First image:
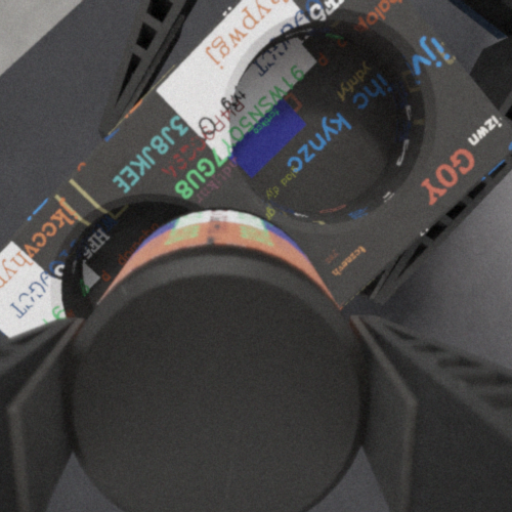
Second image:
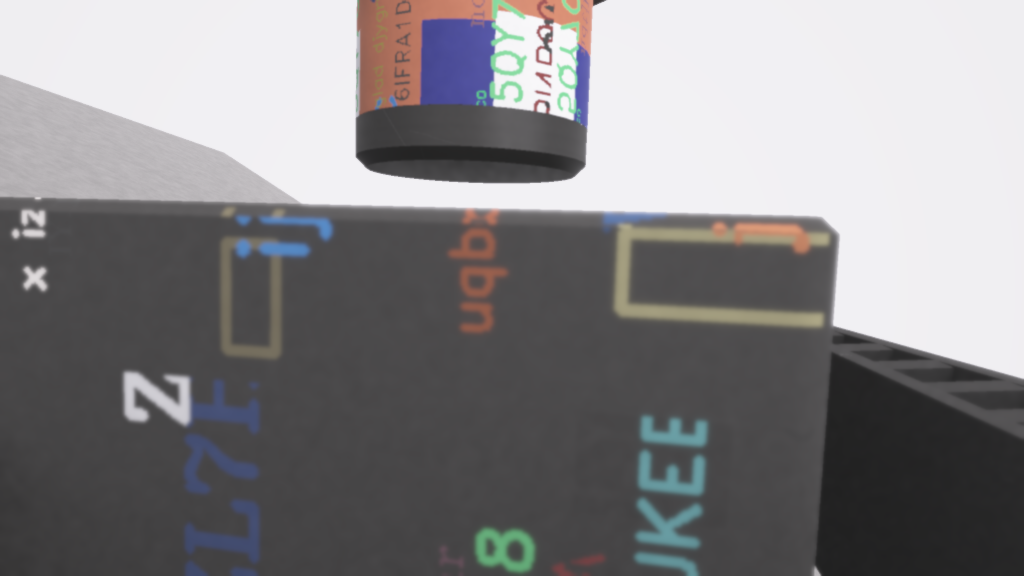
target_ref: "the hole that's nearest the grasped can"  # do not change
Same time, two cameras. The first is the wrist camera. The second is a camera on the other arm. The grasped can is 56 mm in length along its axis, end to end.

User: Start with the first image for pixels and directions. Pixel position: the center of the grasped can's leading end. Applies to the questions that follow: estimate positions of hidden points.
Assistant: [219, 303]
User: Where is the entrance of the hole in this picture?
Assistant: [153, 296]
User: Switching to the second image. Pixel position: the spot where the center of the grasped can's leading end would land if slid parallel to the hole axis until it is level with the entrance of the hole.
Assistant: [470, 227]
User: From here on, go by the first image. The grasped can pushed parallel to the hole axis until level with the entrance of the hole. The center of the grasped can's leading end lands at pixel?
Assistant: [220, 291]
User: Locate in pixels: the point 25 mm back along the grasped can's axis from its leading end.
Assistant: [219, 339]
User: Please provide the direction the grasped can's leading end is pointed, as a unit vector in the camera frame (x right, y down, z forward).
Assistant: [-0.04, -0.26, 0.96]
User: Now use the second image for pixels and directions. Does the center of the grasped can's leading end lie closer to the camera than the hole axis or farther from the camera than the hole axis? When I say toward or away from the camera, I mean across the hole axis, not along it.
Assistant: closer
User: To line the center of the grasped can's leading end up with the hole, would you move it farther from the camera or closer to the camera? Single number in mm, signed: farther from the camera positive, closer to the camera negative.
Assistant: 9.9
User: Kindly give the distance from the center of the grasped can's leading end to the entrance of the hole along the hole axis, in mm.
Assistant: 10.2
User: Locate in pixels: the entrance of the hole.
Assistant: [532, 229]
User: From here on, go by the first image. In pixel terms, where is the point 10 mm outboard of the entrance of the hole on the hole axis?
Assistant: [149, 308]
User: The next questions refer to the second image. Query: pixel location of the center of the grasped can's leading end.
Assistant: [471, 173]
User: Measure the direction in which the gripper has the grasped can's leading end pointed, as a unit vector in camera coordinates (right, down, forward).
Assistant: [-0.03, 1.00, 0.08]
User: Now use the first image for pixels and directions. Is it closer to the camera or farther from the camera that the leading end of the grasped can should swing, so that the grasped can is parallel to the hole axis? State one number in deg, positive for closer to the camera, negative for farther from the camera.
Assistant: 0.0
